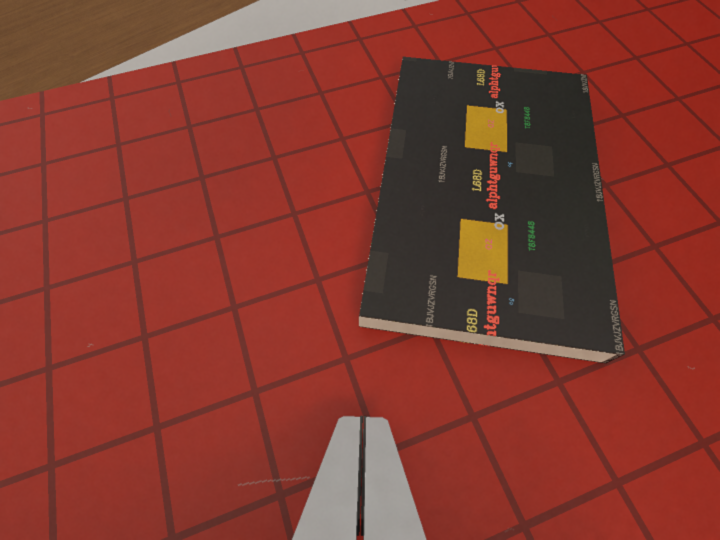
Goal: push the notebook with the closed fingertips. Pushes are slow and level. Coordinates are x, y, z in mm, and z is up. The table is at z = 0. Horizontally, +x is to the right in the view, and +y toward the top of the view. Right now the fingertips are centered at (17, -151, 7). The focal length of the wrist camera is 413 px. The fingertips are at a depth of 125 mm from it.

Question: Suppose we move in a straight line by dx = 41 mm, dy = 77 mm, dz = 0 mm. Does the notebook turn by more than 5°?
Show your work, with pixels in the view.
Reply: The push goes from (363, 423) to (467, 214).
In the view, it goes mostly up.
The center of mass is at (487, 184).
The push's line passes through the center of mass.
Pushing up, through the center of mass, slides it with almost no turn.
Answer: No

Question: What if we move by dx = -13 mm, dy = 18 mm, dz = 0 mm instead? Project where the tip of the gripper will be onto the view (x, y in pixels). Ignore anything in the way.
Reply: (324, 364)

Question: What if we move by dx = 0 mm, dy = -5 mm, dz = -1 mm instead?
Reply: (363, 441)
